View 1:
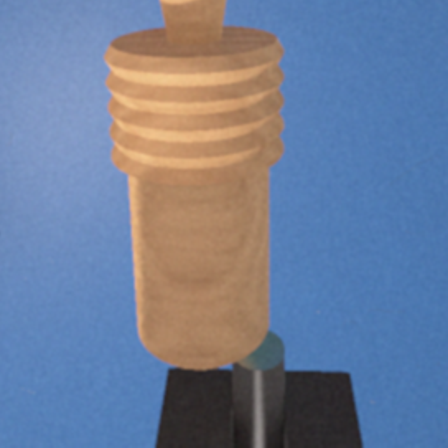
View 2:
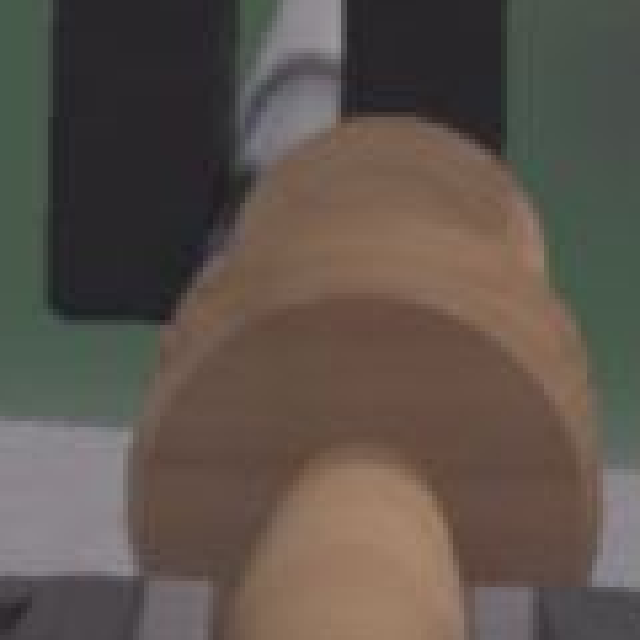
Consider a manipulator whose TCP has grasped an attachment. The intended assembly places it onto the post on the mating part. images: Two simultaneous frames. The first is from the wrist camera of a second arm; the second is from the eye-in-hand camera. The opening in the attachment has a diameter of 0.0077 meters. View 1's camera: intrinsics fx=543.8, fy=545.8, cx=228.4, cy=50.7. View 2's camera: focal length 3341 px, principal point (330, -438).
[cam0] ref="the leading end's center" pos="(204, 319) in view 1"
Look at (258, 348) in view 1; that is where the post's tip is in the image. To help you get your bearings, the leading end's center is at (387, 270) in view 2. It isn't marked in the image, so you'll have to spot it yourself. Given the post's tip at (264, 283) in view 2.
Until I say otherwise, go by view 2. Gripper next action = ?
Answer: Tilt the attachment's back end 2.9° toward the top of the picture, pivoting on its leading end. Shift the attachment 6.9 mm to the left and 2.3 mm toward the bottom of the picture. Then guide it straight on.
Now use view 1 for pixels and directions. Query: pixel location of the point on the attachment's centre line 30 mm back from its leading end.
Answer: (196, 91)
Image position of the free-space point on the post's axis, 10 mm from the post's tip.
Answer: (257, 284)
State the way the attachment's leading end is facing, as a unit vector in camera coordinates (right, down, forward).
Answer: [0.02, 0.98, 0.21]
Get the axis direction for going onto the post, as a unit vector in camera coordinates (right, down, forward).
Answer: [0.02, 0.96, 0.26]
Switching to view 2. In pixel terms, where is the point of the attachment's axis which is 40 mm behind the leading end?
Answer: (358, 546)
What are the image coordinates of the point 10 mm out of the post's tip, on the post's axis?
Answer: (251, 328)
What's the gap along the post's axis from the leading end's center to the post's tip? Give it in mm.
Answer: 6.5 mm
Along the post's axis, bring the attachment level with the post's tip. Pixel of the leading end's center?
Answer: (391, 243)
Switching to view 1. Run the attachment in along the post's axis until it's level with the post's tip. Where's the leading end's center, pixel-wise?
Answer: (205, 361)
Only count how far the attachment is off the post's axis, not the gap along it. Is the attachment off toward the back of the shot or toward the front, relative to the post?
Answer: Toward the front
